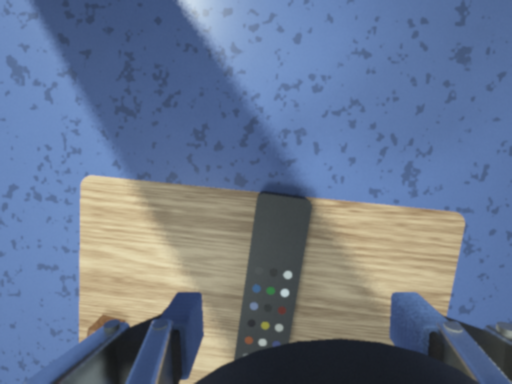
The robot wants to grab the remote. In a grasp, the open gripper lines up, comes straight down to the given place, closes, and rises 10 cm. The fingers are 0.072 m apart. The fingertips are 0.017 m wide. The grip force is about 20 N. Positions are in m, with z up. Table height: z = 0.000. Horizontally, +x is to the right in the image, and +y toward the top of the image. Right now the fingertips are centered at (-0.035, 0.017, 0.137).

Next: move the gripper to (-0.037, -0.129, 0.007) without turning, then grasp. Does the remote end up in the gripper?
No.

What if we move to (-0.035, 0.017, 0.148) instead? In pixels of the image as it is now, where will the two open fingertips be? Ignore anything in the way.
(195, 333) and (404, 335)

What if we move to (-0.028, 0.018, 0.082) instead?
(235, 260) and (360, 260)
